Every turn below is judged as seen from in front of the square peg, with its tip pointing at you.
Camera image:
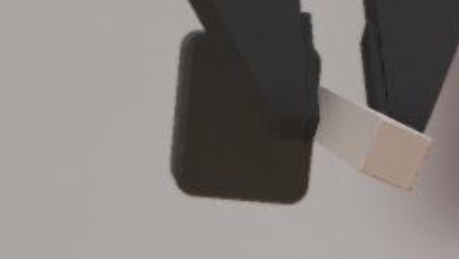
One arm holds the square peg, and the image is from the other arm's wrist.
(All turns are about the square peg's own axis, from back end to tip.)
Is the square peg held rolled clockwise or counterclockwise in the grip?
clockwise

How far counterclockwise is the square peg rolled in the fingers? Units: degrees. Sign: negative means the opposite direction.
-17

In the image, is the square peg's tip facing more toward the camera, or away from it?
toward
